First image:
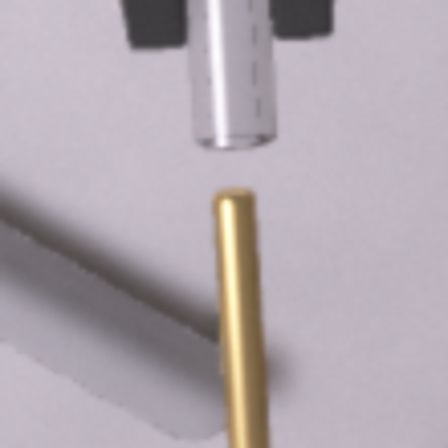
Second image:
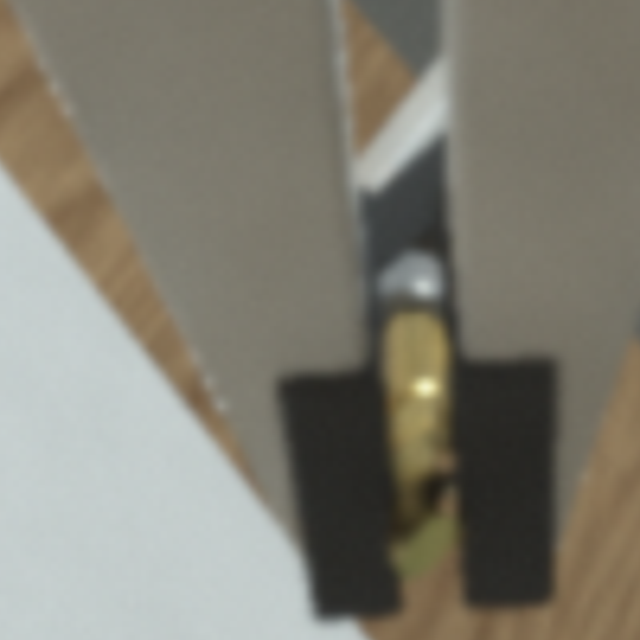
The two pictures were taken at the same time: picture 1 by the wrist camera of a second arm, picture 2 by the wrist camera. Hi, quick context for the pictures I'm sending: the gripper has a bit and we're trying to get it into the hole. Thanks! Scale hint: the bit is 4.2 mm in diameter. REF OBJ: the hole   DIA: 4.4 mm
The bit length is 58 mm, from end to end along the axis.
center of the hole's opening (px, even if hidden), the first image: (236, 141)
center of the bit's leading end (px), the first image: (233, 191)
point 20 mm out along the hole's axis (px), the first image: (248, 347)
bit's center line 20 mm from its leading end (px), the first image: (246, 396)
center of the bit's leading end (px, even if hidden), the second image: (414, 338)
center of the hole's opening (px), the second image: (413, 335)
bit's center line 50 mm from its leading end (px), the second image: (425, 508)
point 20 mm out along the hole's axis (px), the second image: (416, 389)
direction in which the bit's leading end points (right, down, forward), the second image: [-0.02, -0.30, 0.95]
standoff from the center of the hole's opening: 0.005 m
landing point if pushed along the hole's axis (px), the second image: (413, 327)
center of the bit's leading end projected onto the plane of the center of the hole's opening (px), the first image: (230, 142)
